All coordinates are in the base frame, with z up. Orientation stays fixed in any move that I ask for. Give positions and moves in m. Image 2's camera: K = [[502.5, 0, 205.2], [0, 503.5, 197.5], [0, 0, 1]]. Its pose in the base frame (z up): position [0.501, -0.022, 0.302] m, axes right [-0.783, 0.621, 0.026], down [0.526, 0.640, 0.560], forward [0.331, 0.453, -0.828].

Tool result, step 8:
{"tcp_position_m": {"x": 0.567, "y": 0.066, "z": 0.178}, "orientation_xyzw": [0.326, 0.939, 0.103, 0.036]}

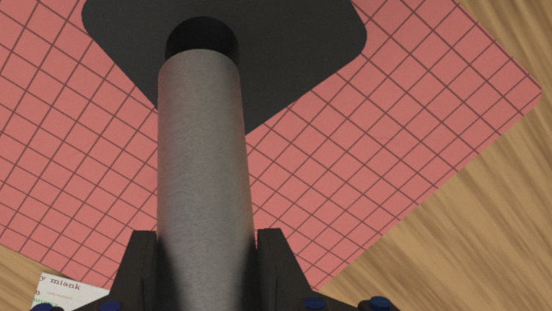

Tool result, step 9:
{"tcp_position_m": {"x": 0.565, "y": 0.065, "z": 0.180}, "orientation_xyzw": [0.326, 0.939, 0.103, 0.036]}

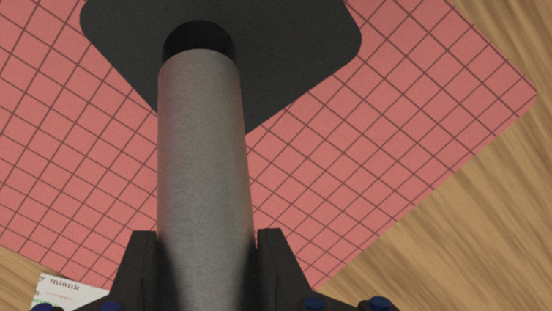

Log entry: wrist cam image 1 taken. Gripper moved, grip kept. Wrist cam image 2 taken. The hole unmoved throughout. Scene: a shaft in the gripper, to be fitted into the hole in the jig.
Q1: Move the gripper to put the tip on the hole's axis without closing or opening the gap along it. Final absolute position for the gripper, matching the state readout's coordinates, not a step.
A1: {"x": 0.565, "y": 0.066, "z": 0.180}

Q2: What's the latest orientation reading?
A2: [0.326, 0.939, 0.103, 0.036]

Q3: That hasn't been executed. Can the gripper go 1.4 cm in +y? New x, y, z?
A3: {"x": 0.565, "y": 0.079, "z": 0.180}
